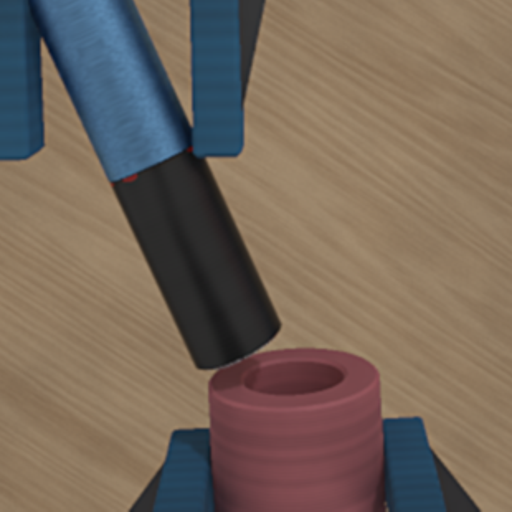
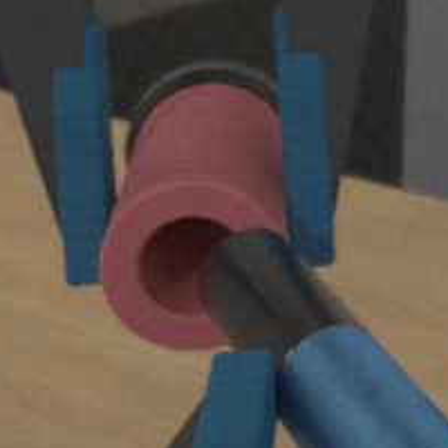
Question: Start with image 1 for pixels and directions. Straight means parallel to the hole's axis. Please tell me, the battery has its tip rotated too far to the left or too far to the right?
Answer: Too far to the right.
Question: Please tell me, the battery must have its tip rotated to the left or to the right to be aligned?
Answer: To the left.
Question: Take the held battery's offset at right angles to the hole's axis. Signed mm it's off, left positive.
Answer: 5.7 mm
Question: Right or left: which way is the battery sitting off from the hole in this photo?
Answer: left
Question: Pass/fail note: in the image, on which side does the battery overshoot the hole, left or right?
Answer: Left
